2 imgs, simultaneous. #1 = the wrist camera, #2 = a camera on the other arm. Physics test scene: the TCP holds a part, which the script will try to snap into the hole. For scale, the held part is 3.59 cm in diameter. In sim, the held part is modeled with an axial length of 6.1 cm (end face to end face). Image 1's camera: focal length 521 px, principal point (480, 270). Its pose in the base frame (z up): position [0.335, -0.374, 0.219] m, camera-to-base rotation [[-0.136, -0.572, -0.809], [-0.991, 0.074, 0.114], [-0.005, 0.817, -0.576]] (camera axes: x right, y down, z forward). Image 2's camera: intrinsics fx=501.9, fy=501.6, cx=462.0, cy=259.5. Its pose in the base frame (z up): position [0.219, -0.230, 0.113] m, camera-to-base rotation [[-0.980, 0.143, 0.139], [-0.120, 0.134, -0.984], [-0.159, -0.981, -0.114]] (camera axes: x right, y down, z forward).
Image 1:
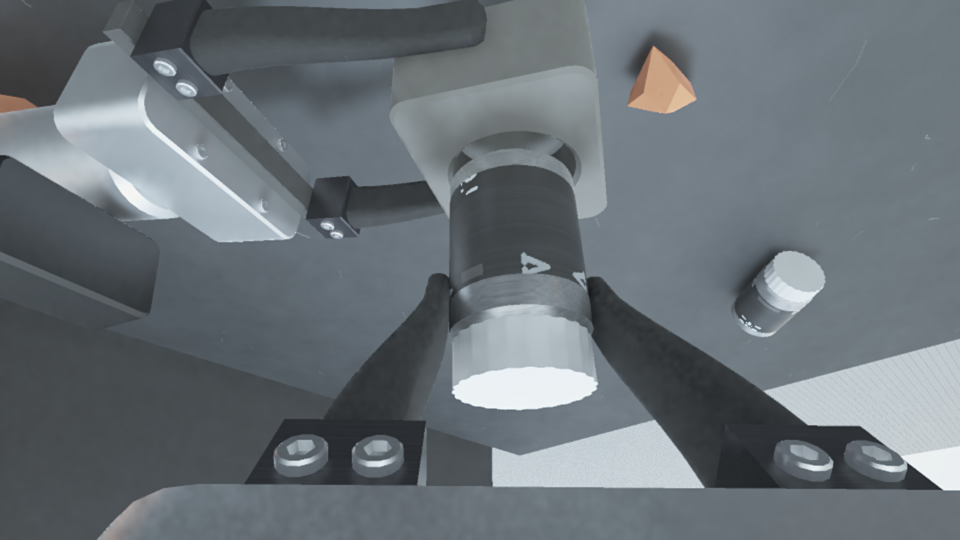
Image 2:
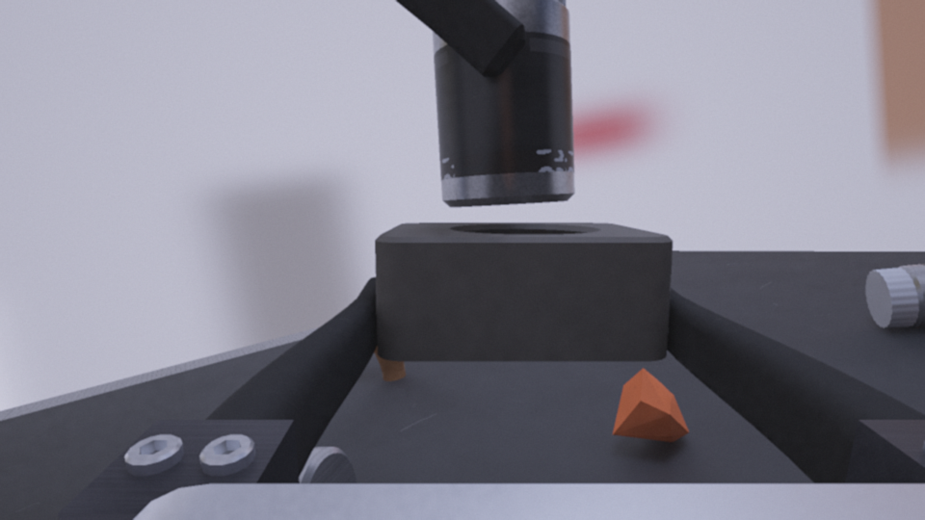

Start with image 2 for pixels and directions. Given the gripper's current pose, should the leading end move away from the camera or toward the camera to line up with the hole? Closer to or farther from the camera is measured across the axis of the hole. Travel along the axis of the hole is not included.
away

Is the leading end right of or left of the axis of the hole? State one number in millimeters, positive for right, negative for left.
-4.4

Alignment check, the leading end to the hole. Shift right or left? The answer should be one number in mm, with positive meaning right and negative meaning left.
4.4

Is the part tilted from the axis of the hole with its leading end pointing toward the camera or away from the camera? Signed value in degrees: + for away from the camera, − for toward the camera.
-1

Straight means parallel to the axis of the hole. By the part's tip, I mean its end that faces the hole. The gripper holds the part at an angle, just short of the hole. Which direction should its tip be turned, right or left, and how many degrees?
Left, 3 degrees

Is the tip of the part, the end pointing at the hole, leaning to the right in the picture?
Yes
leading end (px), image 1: (510, 186)
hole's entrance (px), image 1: (514, 176)
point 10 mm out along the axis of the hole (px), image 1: (515, 203)
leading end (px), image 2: (508, 204)
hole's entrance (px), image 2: (523, 228)
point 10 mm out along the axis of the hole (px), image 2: (524, 191)
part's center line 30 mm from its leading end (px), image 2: (503, 91)
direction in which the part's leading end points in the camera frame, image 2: [0.06, 0.99, 0.11]
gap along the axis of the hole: 6.6 mm
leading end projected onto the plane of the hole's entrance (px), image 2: (507, 228)
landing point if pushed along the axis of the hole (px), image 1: (509, 167)
